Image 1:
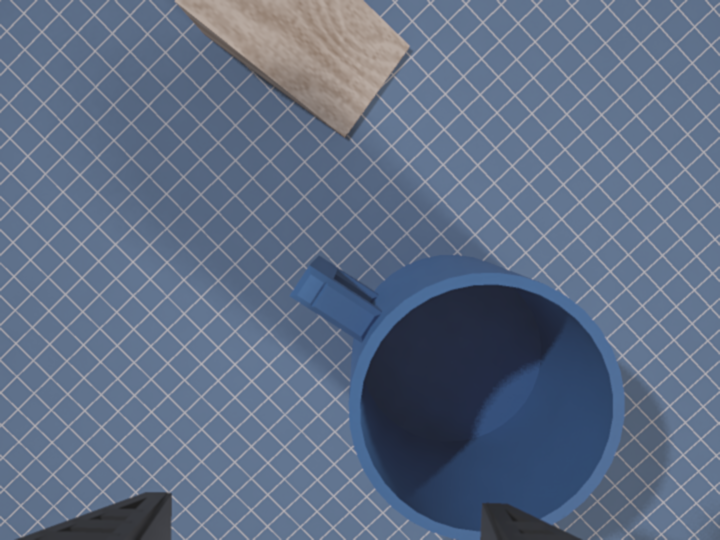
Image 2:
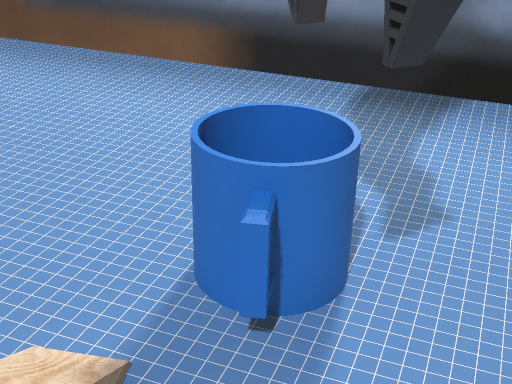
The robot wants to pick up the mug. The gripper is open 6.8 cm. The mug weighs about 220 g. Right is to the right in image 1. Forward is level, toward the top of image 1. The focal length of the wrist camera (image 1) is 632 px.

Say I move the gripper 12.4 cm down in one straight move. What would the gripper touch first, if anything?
The mug

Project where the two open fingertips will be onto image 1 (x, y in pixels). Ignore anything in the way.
(260, 376) and (424, 381)

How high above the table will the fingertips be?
1.3 cm
